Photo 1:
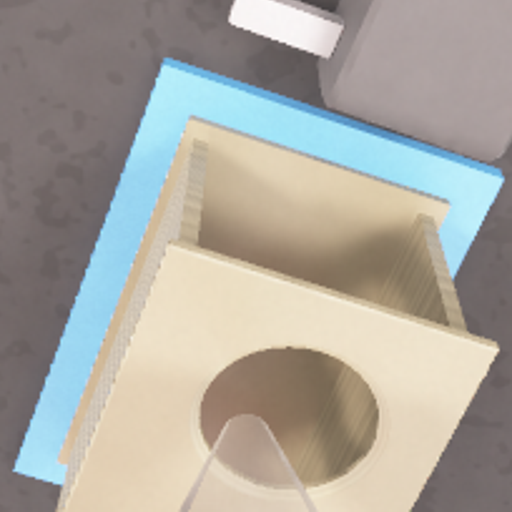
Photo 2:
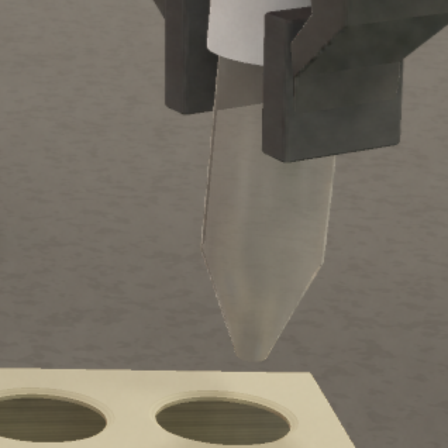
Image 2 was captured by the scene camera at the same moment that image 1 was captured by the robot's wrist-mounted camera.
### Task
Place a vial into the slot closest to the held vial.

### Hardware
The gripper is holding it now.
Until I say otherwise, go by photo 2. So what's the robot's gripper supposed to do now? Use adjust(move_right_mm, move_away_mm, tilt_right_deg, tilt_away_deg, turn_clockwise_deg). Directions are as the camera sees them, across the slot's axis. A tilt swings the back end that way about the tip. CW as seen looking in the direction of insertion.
adjust(-4.8, -10.4, -1, 2, 0)
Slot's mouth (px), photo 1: (289, 425)
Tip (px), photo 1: (245, 431)
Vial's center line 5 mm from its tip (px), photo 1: (246, 463)
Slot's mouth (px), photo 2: (222, 416)
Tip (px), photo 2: (251, 356)
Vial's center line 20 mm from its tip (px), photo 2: (260, 266)
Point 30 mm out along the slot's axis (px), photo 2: (233, 278)
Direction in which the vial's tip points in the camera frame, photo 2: [-0.04, 0.94, 0.34]
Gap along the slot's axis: 10.1 mm
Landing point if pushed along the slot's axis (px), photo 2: (247, 401)
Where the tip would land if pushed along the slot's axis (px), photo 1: (247, 374)
